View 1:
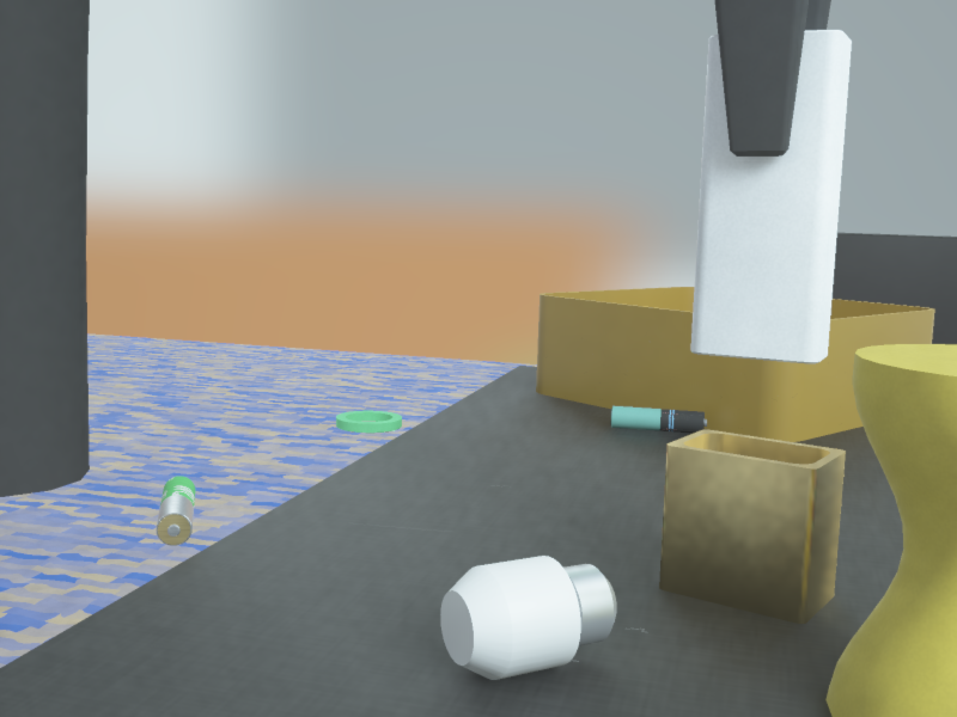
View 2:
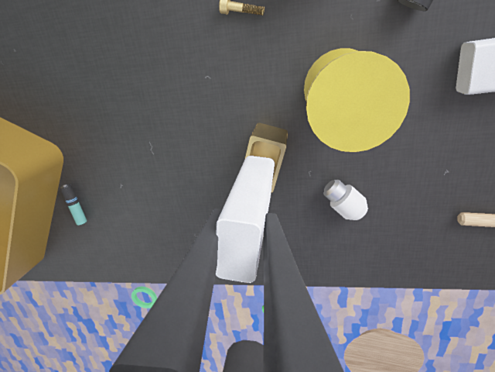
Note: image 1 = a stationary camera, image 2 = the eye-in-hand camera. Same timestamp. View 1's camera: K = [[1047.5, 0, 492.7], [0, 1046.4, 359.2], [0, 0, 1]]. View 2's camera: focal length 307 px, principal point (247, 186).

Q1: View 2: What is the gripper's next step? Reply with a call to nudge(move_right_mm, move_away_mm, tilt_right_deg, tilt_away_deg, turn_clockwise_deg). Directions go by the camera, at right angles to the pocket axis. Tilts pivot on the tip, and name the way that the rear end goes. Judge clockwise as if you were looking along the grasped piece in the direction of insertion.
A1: nudge(0.0, -1.0, 0, 0, 8)
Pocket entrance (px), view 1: (756, 447)
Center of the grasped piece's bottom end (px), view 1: (758, 354)
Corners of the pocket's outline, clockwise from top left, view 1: (677, 444), (709, 431), (835, 450), (809, 466)
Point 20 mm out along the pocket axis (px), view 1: (760, 375)
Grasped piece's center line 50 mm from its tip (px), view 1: (771, 166)
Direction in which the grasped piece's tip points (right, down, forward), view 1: [-0.03, 0.99, 0.14]
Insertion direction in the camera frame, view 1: [-0.03, 0.99, 0.14]
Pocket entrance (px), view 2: (262, 165)
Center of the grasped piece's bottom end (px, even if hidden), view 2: (257, 179)
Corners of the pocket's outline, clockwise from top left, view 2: (253, 139), (282, 147), (270, 189), (242, 182)
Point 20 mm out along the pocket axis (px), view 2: (259, 175)
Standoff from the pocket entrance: 26 mm
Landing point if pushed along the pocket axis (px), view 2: (261, 166)
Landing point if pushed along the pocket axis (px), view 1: (752, 447)
